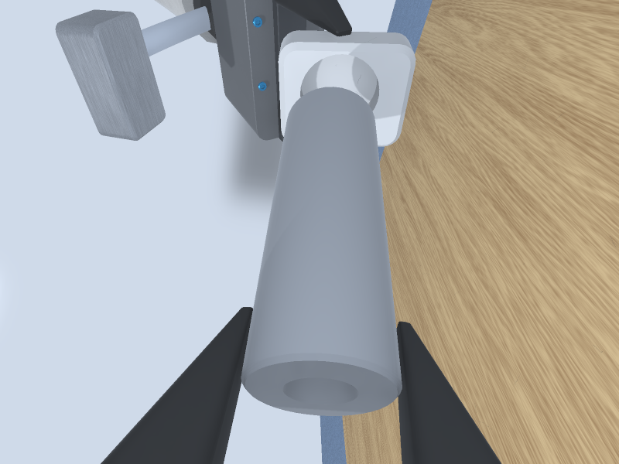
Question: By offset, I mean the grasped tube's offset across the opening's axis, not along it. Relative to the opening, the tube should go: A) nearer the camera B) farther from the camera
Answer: B
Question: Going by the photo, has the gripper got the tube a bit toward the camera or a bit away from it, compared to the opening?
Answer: A bit toward the camera, 0.7 mm.
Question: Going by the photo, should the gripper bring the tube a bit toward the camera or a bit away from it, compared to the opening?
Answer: A bit away from the camera, 0.7 mm.
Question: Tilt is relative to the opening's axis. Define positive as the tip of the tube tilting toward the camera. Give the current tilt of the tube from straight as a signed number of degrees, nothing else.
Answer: 2.1
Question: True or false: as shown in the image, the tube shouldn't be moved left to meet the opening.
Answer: True
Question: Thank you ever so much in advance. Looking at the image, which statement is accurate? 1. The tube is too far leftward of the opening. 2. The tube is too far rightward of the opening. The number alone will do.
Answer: 1
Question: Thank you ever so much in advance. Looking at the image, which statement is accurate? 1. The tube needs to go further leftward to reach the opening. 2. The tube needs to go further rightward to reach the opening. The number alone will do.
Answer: 2
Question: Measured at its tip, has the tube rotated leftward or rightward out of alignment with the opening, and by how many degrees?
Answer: Rightward, 2.3°
